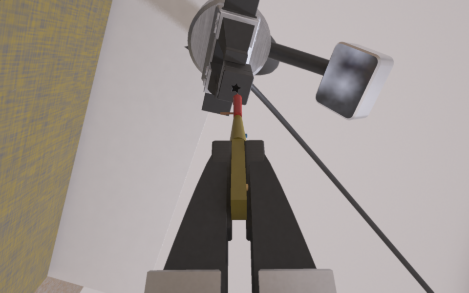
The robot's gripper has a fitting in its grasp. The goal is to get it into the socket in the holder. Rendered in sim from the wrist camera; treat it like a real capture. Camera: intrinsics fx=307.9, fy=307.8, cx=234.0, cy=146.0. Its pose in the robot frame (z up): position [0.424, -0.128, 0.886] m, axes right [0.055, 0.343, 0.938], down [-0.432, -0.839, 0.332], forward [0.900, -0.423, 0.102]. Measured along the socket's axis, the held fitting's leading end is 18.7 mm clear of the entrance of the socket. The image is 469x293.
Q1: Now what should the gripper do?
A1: Tilt the fitting's tail end 5° closer to the camera, pivoting on its leading end. Roll it 15° clockwise, as seen from its tail end. Shift the fitting 0.6 mm left and 2.2 mm farther from the camera. Then guide it straight in.

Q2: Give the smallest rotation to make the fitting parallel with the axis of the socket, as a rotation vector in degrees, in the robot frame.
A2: [0, 0, -5]

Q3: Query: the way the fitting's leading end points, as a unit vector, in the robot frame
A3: [0.99, 0.13, -0.10]

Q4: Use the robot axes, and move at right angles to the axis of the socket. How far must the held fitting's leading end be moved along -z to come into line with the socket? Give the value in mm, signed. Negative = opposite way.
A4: -0.4

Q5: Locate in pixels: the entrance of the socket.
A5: (235, 88)

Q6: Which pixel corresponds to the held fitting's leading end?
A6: (237, 97)

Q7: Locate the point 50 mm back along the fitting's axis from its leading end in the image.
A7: (238, 165)

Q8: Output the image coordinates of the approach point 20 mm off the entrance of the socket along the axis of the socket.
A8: (236, 102)

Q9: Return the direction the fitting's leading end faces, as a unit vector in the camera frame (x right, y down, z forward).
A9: [0.00, -0.57, 0.82]

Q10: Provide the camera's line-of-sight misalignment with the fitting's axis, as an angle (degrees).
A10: 25°

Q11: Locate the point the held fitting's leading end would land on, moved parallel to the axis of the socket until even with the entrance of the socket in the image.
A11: (236, 83)
